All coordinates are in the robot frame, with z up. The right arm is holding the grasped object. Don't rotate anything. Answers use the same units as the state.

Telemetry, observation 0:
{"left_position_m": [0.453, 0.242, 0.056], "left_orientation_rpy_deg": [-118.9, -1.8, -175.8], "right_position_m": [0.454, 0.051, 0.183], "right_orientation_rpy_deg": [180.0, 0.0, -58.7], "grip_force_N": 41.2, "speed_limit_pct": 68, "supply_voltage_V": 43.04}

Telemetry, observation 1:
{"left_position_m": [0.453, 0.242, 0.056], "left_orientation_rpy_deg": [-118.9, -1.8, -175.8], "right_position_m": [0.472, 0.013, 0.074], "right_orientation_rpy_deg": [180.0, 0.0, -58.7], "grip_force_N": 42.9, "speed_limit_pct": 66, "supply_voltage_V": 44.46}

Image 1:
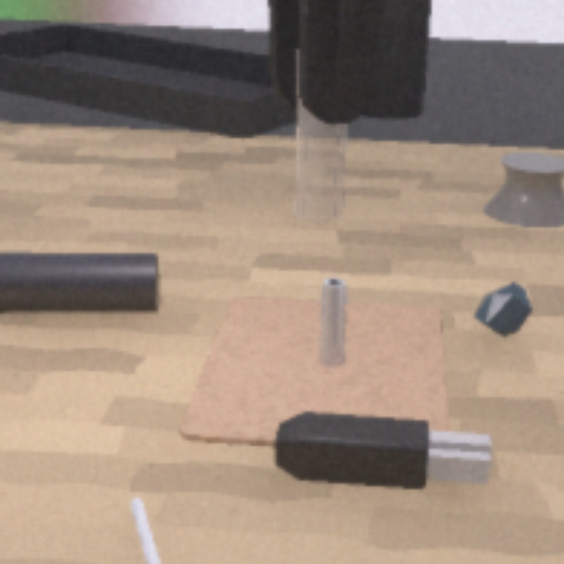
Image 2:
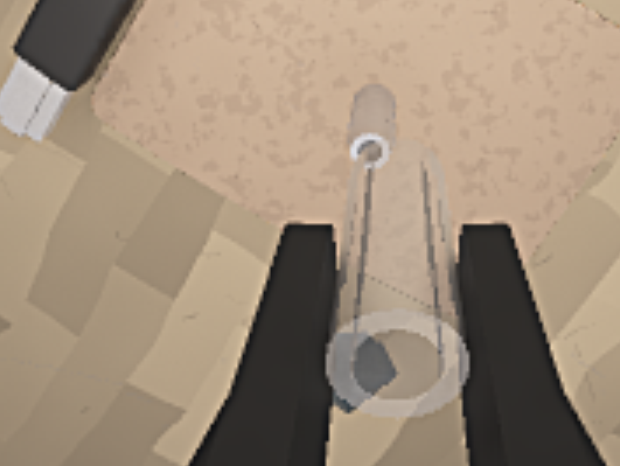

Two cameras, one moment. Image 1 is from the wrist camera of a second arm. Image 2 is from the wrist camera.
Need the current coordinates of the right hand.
[0.472, 0.013, 0.074]
